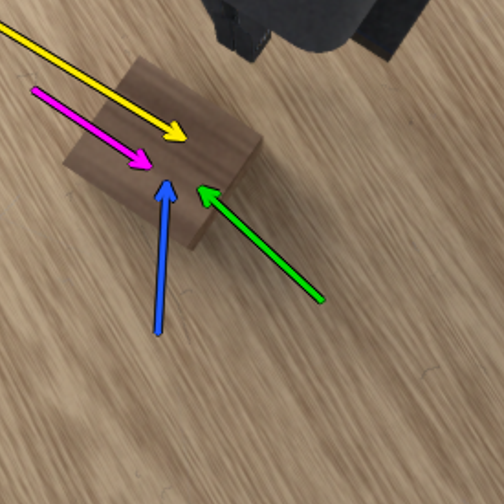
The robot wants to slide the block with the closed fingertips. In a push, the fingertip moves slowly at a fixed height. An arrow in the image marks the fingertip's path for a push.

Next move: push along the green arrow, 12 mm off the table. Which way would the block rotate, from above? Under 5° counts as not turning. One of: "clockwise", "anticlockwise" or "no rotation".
no rotation
